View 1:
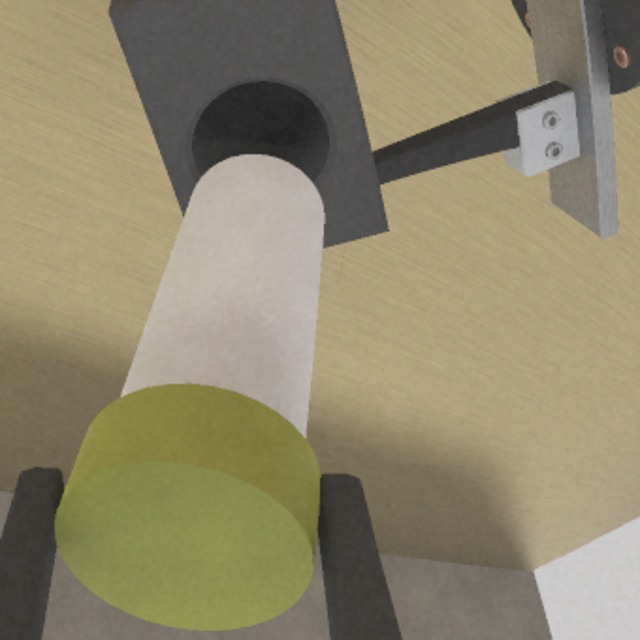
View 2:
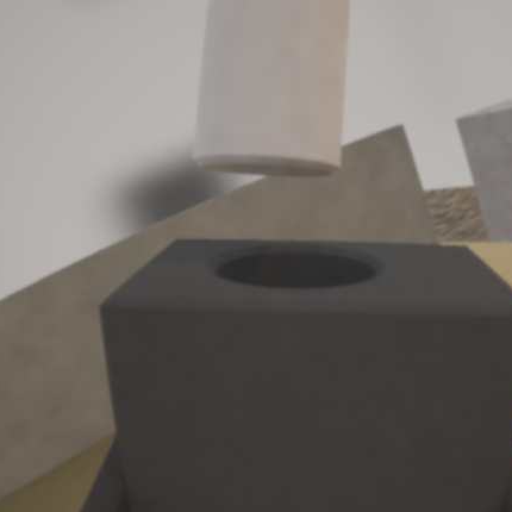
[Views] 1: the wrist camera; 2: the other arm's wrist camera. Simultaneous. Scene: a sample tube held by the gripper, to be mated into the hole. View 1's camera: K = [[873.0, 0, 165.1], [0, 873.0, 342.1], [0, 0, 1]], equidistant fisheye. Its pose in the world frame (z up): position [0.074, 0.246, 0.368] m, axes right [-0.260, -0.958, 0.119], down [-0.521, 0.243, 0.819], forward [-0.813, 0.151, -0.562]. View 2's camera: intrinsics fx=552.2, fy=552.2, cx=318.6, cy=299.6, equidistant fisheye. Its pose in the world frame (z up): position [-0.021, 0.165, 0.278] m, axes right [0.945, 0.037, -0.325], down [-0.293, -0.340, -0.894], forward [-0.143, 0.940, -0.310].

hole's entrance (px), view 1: (261, 148)
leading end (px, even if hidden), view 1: (257, 212)
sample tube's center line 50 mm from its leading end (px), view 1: (213, 416)
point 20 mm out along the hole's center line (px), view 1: (273, 200)
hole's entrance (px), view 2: (296, 262)
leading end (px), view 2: (266, 170)
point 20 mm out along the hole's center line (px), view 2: (297, 128)
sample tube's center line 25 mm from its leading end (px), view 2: (278, 15)
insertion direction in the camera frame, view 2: [-0.02, 0.95, 0.31]
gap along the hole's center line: 14 mm
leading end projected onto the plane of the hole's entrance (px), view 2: (266, 257)
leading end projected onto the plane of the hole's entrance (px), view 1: (251, 177)

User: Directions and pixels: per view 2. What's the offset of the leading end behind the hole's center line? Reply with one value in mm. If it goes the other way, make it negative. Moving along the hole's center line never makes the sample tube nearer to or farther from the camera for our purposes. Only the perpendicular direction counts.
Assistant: 4

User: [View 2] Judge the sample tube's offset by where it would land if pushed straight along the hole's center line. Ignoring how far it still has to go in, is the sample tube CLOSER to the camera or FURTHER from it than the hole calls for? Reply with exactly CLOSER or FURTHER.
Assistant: FURTHER

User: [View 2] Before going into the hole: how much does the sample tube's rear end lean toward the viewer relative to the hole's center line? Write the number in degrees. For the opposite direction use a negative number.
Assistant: -10

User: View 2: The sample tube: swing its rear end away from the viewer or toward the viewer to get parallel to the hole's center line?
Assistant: toward

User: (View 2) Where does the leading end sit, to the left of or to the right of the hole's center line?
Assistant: left

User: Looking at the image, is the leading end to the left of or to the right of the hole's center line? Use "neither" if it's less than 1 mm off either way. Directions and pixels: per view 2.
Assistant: left
